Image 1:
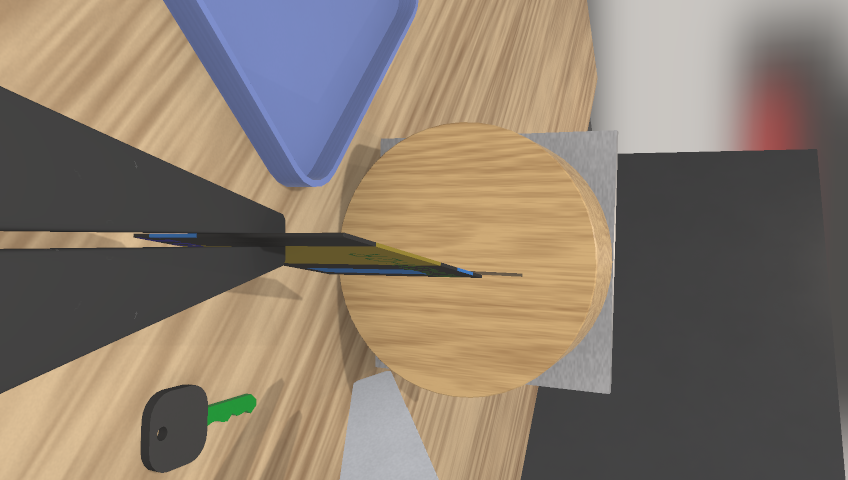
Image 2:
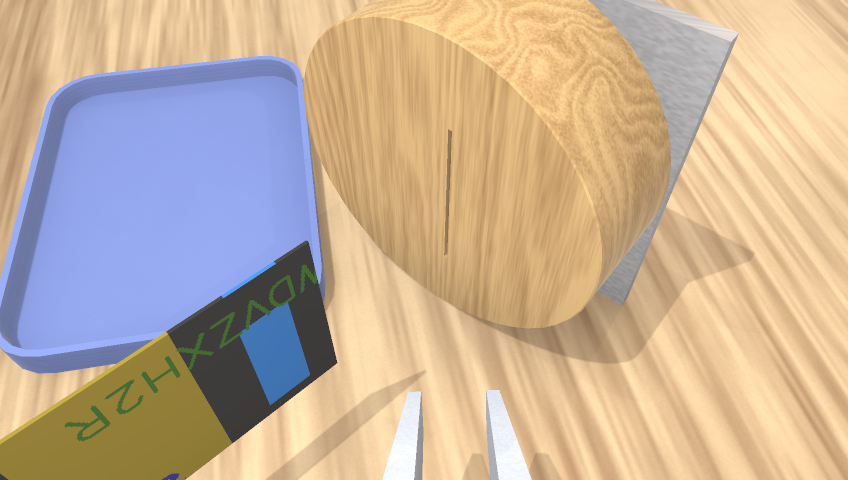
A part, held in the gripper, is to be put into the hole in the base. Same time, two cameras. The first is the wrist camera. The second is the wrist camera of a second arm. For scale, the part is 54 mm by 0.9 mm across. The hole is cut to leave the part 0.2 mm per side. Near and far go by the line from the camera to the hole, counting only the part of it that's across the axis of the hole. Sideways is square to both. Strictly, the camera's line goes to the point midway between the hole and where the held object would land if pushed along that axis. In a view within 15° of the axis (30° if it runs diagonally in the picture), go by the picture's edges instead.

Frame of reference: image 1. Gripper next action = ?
Tilt the part's back end 8° toward the bottom of the picture, pivoting on its tip. Move the part 1 mm toward the bottom of the picture and 1 mm to the far side. Then push it straight in.
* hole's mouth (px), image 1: (454, 271)
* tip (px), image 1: (402, 274)
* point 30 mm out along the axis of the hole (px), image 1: (424, 275)
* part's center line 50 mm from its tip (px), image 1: (321, 256)
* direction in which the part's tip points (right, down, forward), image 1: [0.39, 0.14, 0.91]
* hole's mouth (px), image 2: (447, 200)
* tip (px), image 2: (324, 308)
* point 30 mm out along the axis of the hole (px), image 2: (379, 265)
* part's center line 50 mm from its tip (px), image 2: (145, 436)
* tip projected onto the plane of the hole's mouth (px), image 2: (444, 196)
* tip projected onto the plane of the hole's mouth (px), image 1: (456, 268)
